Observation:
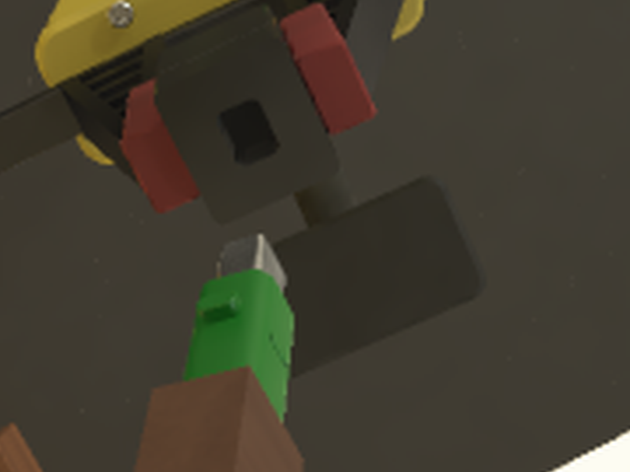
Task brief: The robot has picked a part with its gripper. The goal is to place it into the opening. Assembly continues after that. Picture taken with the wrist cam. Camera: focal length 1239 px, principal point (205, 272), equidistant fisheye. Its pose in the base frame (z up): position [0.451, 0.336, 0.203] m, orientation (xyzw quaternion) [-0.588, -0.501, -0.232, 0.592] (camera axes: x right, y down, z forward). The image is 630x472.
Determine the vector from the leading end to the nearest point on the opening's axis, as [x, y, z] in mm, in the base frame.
[-4.5, -3.7, 4.0]
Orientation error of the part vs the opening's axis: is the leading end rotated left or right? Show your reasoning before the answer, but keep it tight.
Leading end at (254, 261)
20 mm back along its center line: (235, 385)
If it were straight, that would be at (265, 339)
The difference has a component of 37.3 px left
At about 10.13 px/mm, that's 37.3 / 10.13 = 3.7 mm
Its tail end leans asin(3.7 / 20) = 11° that way, so its leading end points right
Final answer: right
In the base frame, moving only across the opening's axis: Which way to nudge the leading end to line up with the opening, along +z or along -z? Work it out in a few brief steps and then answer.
Move right ≈ 1.7 mm, along [0.27, 0.23, 0.93]
Move to the far side ≈ -6.9 mm, along [0.73, 0.59, -0.35]
z: 1.7 × 0.93 + -6.9 × -0.35 = 4.0 mm
Final answer: +z
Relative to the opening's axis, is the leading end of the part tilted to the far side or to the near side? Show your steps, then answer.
Leading end at (254, 261)
20 mm back along its center line: (235, 385)
If it were straight, that would be at (265, 339)
The difference has a component of 46.4 px to the far side
At about 9.01 px/mm, that's 46.4 / 9.01 = 5.1 mm
Its tail end leans asin(5.1 / 20) = 15° that way, so its leading end points to the near side
Final answer: near side
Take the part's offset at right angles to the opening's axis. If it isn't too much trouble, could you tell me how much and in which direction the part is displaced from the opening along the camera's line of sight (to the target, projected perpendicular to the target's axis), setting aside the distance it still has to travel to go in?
6.9 mm away from the camera
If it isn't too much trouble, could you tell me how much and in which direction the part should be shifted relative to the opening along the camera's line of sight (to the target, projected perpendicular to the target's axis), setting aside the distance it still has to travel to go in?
6.9 mm toward the camera
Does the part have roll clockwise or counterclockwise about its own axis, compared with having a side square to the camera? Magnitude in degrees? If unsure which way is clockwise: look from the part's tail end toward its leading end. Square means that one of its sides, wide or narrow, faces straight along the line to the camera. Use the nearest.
counterclockwise, 30°
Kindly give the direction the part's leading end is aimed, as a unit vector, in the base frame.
[-0.74, 0.62, 0.25]
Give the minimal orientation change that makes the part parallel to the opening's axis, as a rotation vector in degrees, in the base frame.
[-12, -10, -10]
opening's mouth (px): (248, 133)
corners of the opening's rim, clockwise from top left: (213, 116), (256, 96), (282, 150), (239, 169)
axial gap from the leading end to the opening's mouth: 27.1 mm
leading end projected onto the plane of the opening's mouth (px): (243, 184)
